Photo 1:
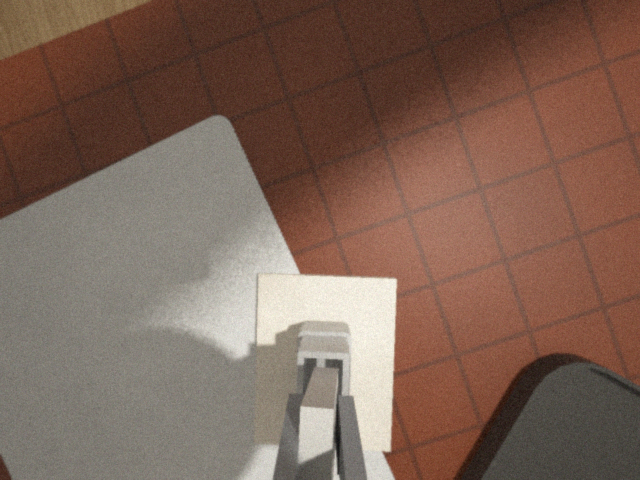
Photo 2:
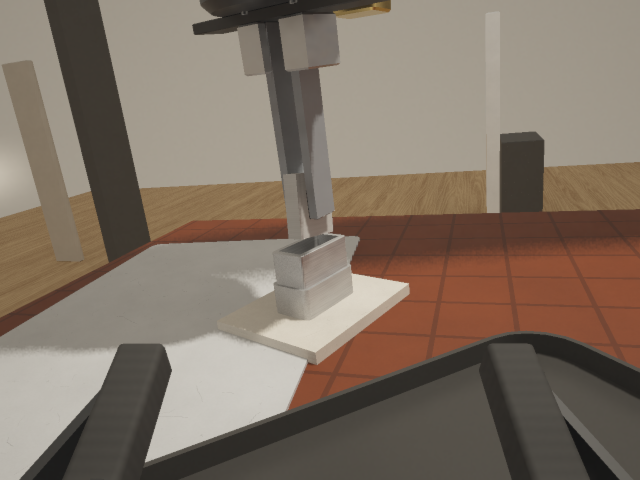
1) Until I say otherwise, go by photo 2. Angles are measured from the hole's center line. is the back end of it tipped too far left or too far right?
right

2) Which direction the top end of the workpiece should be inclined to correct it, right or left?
It should be inclined to the left.

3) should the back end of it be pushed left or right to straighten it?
left

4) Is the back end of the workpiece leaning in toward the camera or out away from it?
away

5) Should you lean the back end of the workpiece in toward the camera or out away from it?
toward

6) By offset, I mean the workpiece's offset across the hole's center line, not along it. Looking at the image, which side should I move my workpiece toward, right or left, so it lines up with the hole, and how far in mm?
Left, 1.8 mm

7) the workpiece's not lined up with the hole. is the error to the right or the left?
to the right
